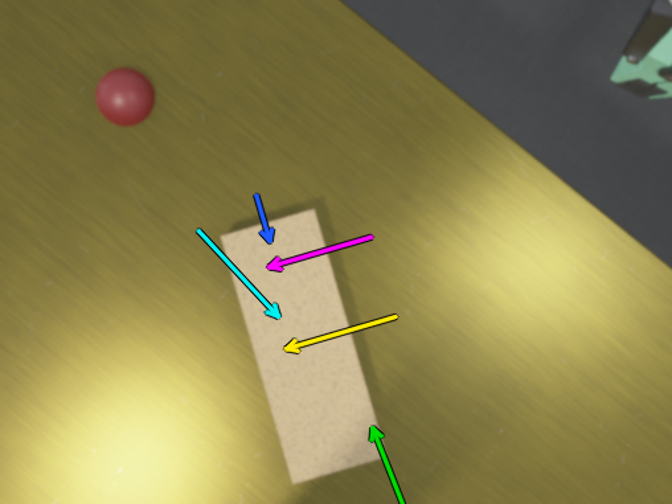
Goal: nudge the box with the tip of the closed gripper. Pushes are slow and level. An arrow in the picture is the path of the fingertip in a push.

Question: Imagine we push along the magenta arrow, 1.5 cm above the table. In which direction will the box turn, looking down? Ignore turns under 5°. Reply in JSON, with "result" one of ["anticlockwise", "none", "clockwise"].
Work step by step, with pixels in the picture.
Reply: The push goes from (371, 237) to (269, 266).
In the picture, it goes mostly left.
The center of mass is at (303, 343).
The push's line passes above the center of mass.
Pushing left, above the center of mass, turns it counterclockwise.
Answer: {"result": "anticlockwise"}
